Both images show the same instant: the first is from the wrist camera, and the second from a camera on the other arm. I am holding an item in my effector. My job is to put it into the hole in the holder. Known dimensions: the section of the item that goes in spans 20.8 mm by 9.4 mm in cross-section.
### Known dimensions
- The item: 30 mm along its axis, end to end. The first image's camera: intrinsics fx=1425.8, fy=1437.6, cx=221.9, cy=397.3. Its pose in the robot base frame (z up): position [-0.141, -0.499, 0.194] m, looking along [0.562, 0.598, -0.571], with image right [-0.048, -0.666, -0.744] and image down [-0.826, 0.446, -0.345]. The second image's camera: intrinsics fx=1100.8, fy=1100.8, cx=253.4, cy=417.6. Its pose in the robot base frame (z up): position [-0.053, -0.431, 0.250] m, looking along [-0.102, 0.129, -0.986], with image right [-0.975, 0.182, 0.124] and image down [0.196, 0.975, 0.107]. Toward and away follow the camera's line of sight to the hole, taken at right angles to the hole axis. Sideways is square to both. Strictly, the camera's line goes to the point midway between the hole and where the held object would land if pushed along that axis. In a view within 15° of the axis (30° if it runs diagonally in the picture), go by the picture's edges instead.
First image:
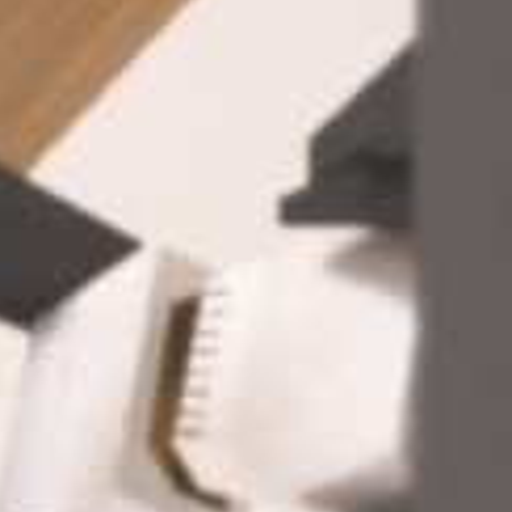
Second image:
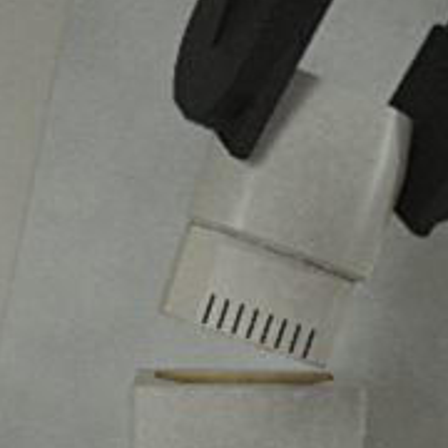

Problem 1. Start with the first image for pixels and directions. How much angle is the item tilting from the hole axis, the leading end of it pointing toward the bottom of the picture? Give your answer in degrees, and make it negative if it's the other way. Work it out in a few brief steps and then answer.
Leading end at [230, 375]
20 mm back along its center line: [379, 375]
If it were straight, that would be at [383, 296]
The difference has a component of 68.0 px toward the bottom of the picture
At about 12.63 px/mm, that's 68.0 / 12.63 = 5.4 mm
Its back end leans asin(5.4 / 20) = 16° that way, so its leading end points toward the top of the picture
So: -16

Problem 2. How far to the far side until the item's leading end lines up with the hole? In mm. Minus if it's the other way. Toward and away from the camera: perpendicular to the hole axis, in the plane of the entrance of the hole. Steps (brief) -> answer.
The first image: leading end at [230, 375], hole at [201, 392]
The second image: leading end at [244, 341], hole at [245, 377]
Let g be the gap along the axis, d the offset away from the first image's camera, and s the offset downward in the first image
s ≈ -0.1 mm
In the first image it looks 3.0 mm out along the axis: 0.67 g + 0.74 d = 3.0
In the second image it looks 4.3 mm out along the axis: 0.99 g + 0.1 d + 0.1 s = 4.3
Solving: g = 4.3 mm, d = 0.1 mm
So: -0.1

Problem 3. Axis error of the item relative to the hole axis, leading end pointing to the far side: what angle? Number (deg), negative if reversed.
11

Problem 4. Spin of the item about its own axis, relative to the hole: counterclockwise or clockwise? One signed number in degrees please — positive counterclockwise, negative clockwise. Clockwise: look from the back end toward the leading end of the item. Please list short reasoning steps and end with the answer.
Across its leading end, its midline runs from [207, 489] to [253, 264]
Matched to the hole, that would run from [193, 484] to [267, 271]
So it's rolled about 9° counterclockwise
So: 9

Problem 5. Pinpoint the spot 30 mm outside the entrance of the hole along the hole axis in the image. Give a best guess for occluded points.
[433, 272]

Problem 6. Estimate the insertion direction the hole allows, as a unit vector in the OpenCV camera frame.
[-0.61, 0.30, 0.74]

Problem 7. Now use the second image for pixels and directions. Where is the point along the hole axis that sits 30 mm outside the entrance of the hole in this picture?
[249, 117]

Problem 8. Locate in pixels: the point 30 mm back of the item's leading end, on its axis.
[328, 97]

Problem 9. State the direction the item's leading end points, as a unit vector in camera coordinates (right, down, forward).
[-0.33, 0.94, 0.09]

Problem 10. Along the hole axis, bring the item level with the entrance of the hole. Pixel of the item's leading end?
[243, 377]

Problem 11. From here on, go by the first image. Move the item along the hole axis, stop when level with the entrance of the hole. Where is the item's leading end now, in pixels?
[202, 390]

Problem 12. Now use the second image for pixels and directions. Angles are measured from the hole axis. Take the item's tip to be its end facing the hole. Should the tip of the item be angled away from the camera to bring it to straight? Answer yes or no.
yes

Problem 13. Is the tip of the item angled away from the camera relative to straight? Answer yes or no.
no
